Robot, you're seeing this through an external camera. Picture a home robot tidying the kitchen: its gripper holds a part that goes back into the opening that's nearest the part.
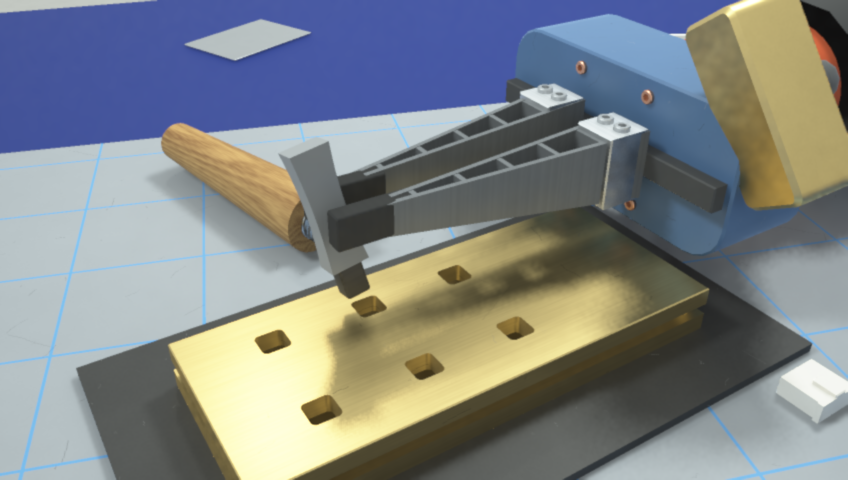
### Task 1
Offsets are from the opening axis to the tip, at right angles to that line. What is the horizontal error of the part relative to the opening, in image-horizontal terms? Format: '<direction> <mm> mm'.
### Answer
left 4.1 mm
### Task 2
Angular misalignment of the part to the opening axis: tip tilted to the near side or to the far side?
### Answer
Near side
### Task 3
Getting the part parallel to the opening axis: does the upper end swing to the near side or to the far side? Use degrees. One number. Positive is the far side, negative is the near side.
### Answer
-9
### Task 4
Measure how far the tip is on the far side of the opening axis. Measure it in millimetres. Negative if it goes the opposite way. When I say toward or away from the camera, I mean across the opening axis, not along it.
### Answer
-0.6
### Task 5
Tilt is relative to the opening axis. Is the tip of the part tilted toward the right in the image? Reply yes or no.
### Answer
yes
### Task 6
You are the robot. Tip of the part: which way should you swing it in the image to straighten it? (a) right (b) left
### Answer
b
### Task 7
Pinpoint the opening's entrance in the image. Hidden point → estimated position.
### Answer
[368, 306]
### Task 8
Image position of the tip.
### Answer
[355, 290]
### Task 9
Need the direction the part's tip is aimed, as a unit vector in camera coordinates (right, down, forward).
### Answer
[0.27, 0.87, 0.41]
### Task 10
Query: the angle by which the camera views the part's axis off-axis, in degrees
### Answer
64 deg
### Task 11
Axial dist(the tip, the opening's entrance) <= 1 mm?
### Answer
No
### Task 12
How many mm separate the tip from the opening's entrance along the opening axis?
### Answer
7.2 mm
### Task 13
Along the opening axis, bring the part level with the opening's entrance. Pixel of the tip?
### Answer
[356, 308]
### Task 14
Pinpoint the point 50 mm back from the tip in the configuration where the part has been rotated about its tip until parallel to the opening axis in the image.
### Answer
[345, 149]
